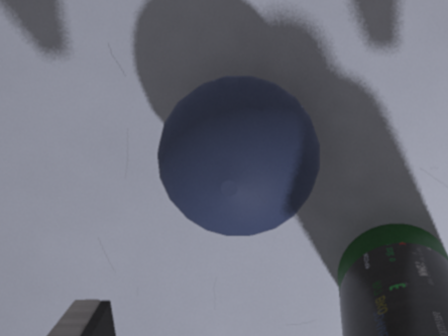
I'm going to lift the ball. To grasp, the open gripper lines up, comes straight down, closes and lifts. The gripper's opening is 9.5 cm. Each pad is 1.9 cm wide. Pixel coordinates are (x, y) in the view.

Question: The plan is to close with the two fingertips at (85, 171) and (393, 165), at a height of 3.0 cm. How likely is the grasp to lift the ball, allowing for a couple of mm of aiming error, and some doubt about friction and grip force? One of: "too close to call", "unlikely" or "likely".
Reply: likely
